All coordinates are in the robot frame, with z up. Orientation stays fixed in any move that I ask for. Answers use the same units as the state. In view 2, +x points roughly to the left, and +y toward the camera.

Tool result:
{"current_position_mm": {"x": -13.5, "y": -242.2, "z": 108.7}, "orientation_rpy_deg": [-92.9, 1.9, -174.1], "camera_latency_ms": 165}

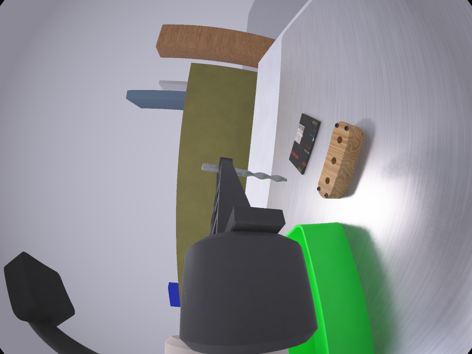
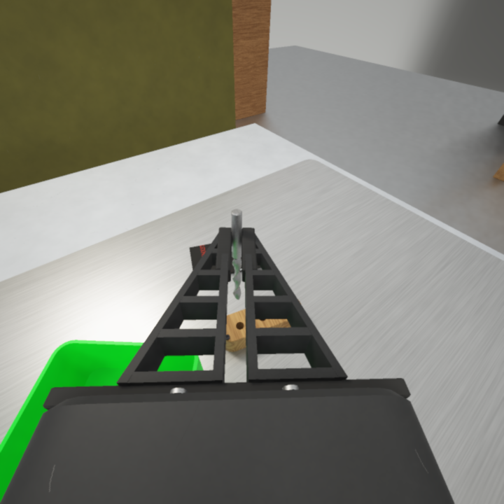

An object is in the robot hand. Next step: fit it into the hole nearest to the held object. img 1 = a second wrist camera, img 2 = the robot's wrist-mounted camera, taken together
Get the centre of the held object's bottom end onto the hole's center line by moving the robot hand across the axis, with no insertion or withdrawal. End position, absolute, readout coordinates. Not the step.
{"x": -14.6, "y": -244.7, "z": 108.7}
